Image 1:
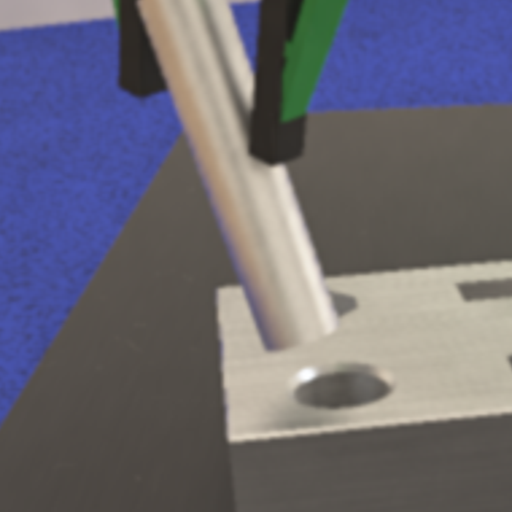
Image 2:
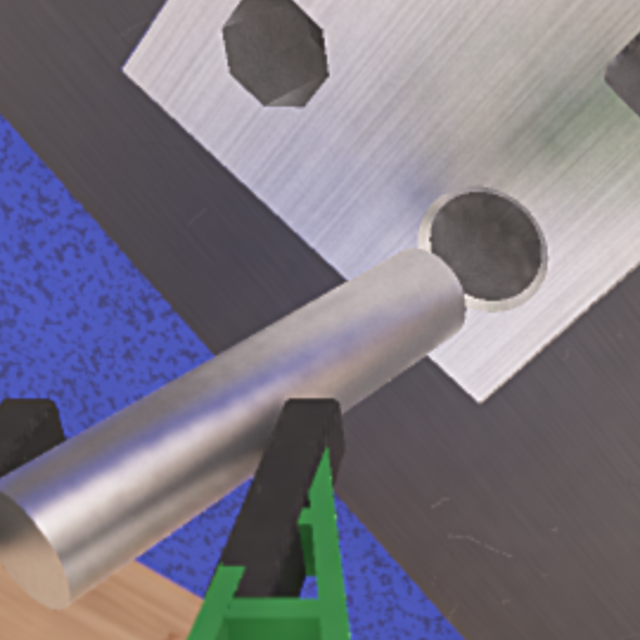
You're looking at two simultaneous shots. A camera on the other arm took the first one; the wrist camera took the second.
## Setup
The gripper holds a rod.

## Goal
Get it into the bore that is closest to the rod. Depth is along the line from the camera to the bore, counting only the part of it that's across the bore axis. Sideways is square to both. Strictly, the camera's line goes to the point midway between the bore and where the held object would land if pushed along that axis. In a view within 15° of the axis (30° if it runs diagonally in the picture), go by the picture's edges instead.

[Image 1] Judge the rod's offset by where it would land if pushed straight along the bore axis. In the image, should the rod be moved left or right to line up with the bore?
Right
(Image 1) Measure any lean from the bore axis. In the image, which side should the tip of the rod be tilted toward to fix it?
Left
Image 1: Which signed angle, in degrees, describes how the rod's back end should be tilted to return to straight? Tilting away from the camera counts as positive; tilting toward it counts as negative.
-11°
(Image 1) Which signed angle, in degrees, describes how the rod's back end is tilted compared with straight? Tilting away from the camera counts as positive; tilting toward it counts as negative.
+11°
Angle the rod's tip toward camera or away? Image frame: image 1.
away
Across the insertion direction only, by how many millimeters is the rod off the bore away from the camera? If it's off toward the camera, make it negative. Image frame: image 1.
+1.4 mm
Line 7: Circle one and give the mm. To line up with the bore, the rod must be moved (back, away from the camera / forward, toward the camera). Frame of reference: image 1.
Forward, toward the camera, 1.4 mm
